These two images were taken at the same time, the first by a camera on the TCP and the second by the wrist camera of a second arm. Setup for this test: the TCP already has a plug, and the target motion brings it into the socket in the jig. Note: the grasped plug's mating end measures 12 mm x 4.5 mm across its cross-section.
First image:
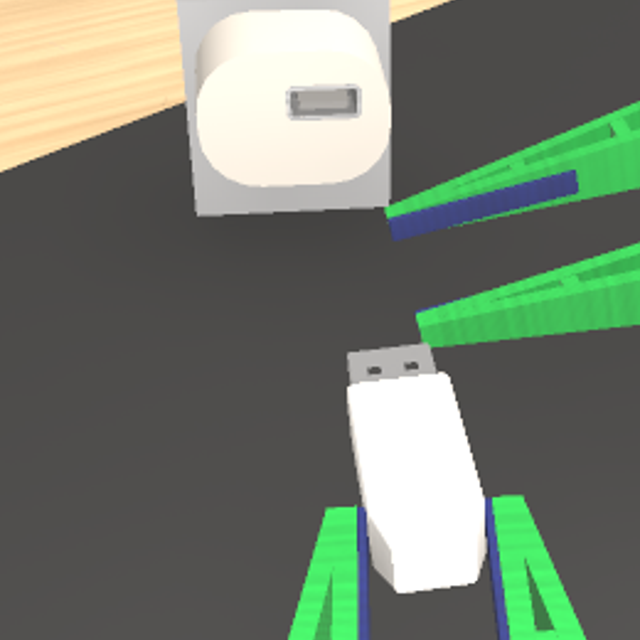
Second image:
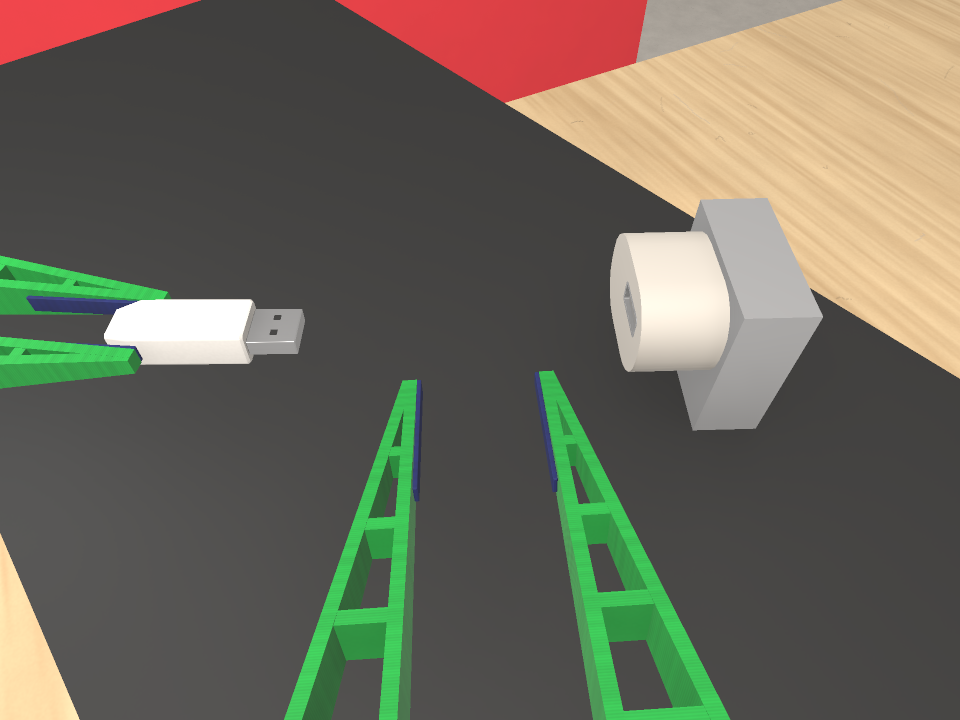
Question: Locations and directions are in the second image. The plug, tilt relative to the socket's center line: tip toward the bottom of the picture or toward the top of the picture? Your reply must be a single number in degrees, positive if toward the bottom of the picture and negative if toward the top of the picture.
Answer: +1
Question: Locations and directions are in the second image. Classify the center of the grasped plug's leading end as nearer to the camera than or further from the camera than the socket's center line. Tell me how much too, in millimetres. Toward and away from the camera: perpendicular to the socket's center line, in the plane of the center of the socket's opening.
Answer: further, 0.3 mm
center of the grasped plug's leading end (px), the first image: [388, 359]
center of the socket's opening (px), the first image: [324, 102]
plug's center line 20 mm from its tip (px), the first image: [407, 440]
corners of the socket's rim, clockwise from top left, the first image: [290, 90], [357, 88], [357, 114], [291, 116]
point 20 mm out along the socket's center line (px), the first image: [333, 149]
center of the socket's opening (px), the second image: [630, 308]
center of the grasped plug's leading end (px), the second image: [300, 331]
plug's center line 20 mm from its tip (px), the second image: [220, 331]
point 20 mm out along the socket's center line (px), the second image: [551, 310]
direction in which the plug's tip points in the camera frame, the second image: [1.00, -0.01, 0.03]
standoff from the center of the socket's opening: 83.5 mm
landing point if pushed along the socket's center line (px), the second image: [629, 322]
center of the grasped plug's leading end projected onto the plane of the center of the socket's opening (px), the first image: [336, 114]
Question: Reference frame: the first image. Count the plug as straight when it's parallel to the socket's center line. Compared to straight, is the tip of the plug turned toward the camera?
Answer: No
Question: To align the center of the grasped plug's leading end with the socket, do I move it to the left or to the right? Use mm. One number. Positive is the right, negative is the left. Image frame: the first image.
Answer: -1.9
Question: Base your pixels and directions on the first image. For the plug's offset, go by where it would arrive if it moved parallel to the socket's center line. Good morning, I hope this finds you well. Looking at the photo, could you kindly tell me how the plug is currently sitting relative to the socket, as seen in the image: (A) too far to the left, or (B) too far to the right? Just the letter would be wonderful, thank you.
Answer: B
